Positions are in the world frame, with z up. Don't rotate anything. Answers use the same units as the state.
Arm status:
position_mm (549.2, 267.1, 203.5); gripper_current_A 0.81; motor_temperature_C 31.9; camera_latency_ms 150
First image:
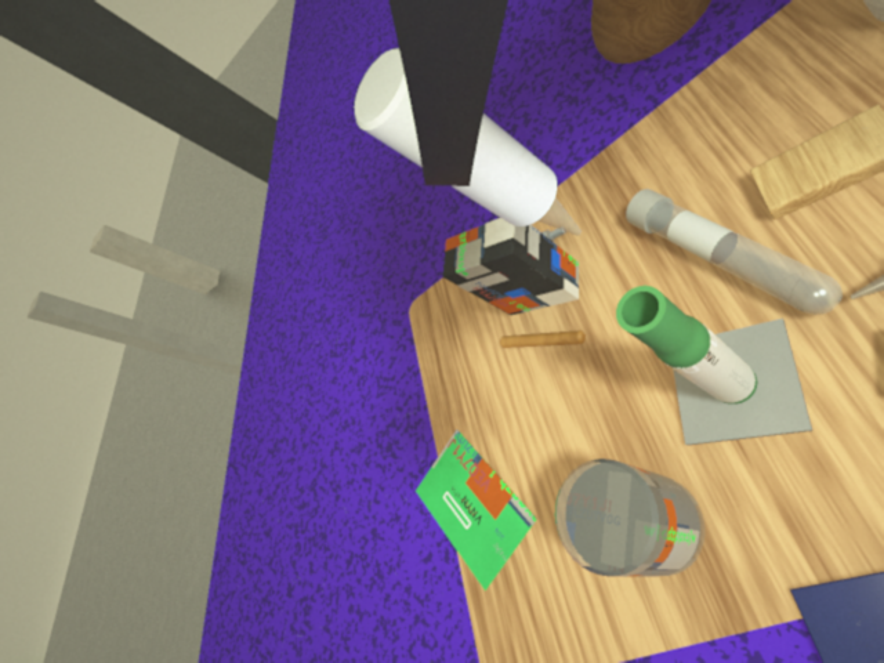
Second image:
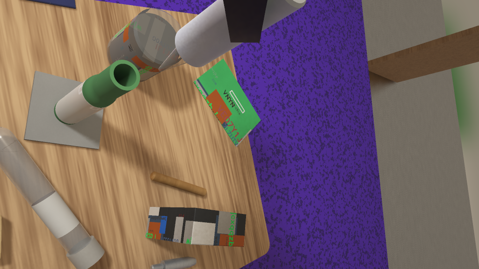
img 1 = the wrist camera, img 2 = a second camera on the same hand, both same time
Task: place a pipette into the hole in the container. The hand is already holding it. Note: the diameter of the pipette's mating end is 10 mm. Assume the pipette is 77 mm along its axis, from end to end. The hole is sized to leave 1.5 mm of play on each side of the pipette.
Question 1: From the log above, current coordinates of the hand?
(549.2, 267.1, 203.5)
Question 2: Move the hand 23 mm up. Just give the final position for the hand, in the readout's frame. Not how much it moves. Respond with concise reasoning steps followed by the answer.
Now at (549.2, 267.1, 203.5)
Move by (0.0, 0.0, 23.0)
x: 549.2 + 0.0 = 549.2
y: 267.1 + 0.0 = 267.1
z: 203.5 + 23.0 = 226.5
=> (549.2, 267.1, 226.5)
